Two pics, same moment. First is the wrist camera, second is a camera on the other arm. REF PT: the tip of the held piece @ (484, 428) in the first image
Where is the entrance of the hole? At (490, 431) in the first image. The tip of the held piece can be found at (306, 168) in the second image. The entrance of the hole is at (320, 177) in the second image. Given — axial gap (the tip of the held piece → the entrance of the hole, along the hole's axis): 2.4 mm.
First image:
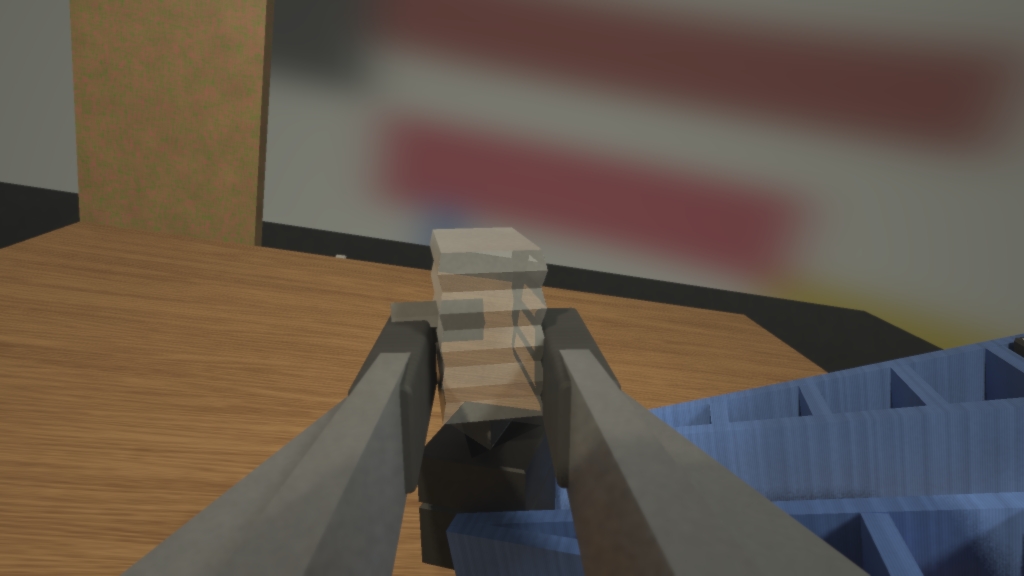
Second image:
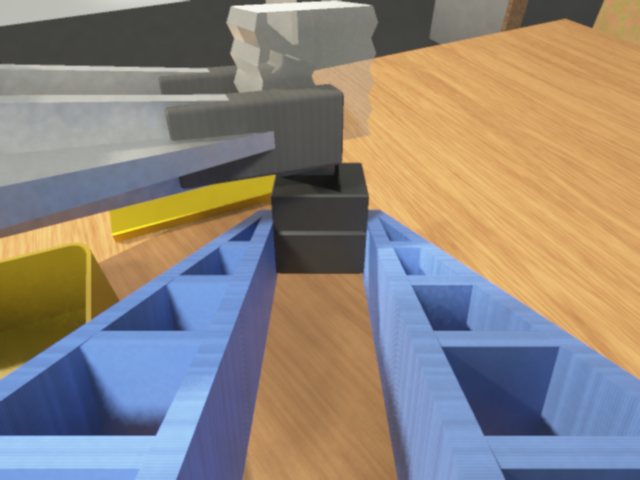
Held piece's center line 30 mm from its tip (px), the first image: (481, 271)
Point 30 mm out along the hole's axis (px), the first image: (487, 280)
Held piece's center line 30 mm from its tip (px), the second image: (302, 36)
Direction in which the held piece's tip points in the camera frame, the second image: [0.01, 0.83, 0.55]
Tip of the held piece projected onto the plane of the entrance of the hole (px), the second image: (306, 177)
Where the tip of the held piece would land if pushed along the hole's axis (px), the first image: (484, 439)
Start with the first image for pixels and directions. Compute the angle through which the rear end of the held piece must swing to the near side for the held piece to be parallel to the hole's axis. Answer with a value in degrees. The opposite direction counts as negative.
-1
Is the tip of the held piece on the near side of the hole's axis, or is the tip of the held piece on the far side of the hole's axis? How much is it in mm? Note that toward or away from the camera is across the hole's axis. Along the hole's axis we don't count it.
Near side, 3 mm
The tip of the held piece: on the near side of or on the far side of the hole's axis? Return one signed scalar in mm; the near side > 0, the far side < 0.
3
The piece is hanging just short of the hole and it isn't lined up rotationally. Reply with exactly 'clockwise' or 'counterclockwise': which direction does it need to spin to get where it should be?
clockwise
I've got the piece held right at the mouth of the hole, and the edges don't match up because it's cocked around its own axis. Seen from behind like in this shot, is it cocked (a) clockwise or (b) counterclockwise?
b
